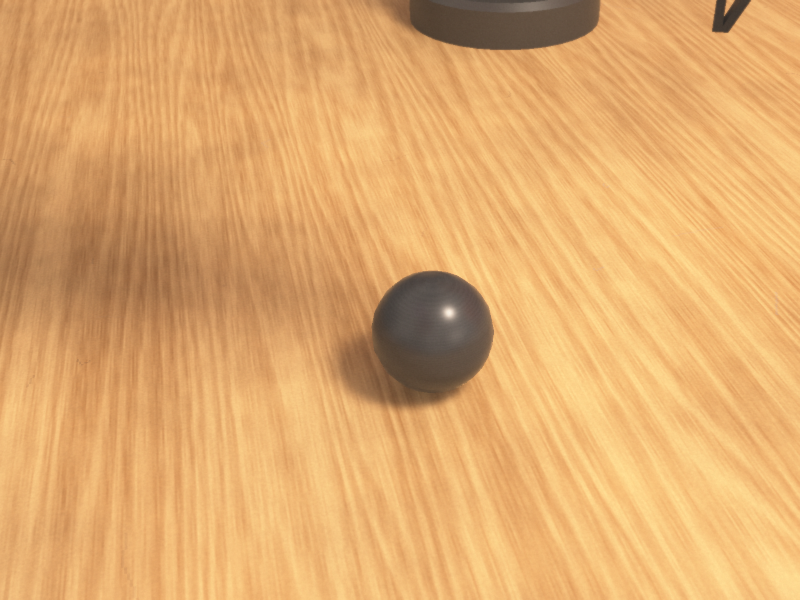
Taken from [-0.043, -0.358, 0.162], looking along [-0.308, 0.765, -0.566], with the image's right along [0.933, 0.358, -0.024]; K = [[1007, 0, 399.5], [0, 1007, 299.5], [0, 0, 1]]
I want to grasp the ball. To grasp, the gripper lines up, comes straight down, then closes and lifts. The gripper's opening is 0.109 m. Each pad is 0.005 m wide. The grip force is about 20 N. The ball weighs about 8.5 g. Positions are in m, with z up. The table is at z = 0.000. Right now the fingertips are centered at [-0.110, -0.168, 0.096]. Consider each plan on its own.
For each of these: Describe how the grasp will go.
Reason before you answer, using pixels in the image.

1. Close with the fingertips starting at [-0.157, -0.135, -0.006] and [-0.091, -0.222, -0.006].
Open fingertips: [321, 293] and [433, 566]
Their height above the table: -0.006 m
Way in: a finger hits the table at [445, 546].
Answer: A finger hits the table on the way in.

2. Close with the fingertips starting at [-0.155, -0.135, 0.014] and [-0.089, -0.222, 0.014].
Open fingertips: [323, 237] and [442, 502]
Their height above the table: 0.014 m
Way in: clear.
The fingers overlap it by 0.008 m from their tips.
They meet a corner or a slope.
That's too steep for friction to hold.
Answer: It slips out as the fingers close.

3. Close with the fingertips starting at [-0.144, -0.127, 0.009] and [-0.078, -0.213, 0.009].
Open fingertips: [370, 243] and [506, 504]
Their height above the table: 0.009 m
Way in: clear.
The fingers overlap it by 0.021 m from their tips.
Width at the pads: 0.029 m
Once gripped, the pads press on it head-on.
Weight: about 8.5 g
Center of mass: [432, 331], 0.002 m horizontally from the middle of where it's gripped
The pads can hold that.
Answer: It's held firmly, and lifts cleanly.

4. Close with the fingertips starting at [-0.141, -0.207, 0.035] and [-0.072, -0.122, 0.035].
Open fingertips: [238, 328] and [629, 198]
Their height above the table: 0.035 m
Way in: clear.
Between the pads: nothing. They close 0.005 m short of it.
Answer: The fingers miss it, and close on air.

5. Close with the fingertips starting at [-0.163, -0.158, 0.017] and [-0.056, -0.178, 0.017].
Open fingertips: [262, 264] and [649, 395]
Their height above the table: 0.017 m
Way in: clear.
The fingers overlap it by 0.013 m from their tips.
Width at the pads: 0.028 m
Once gripped, the pads press on it about 10° from head-on.
Weight: about 8.5 g
Center of mass: [432, 331], 0.001 m horizontally from the middle of where it's gripped
The pads can hold that.
Answer: It's held firmly, and lifts cleanly.
